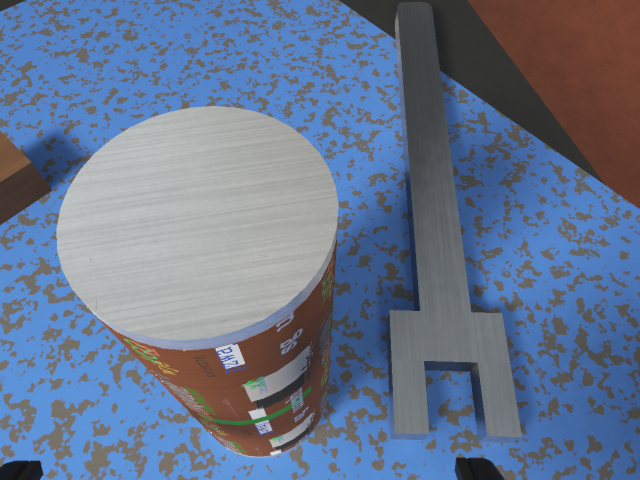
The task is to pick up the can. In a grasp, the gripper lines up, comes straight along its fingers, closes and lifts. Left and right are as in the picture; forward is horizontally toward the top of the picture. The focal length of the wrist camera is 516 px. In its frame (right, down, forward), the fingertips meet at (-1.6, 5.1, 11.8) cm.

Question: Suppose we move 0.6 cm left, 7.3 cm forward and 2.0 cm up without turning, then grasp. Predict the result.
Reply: It's held firmly, and lifts cleanly.

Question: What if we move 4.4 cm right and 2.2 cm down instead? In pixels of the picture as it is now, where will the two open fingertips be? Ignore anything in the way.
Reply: (247, 477) and (602, 474)
